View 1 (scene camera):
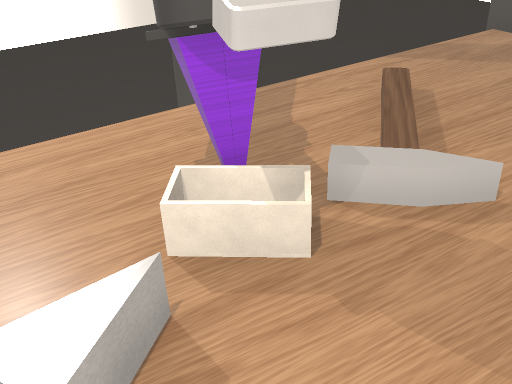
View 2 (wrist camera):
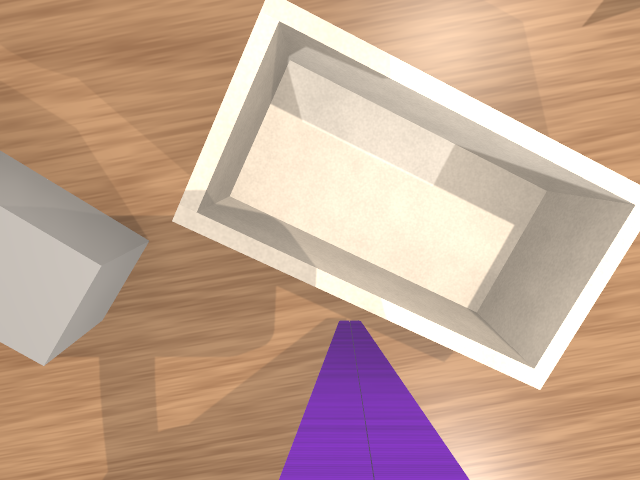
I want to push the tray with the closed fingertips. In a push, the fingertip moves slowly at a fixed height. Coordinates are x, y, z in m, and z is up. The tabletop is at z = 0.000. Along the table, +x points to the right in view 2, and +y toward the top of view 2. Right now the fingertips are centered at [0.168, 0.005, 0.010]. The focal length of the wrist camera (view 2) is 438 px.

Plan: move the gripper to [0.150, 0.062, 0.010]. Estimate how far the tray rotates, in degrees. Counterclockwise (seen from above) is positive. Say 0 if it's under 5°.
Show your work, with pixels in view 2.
The push goes from [349, 324] to [284, 126].
In view 2, it goes mostly up.
The center of mass is at [396, 197]. Projected to the push's height, it's at [392, 195].
The push's line passes left of the center of mass.
Pushing up, left of the center of mass, turns it clockwise.
Answer: -30

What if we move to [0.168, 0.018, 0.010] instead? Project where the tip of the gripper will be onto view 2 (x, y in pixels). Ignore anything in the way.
[349, 284]

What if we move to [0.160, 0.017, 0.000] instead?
[322, 276]

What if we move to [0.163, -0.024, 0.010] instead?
[332, 412]

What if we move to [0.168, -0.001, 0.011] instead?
[349, 346]

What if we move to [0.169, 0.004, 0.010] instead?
[351, 327]
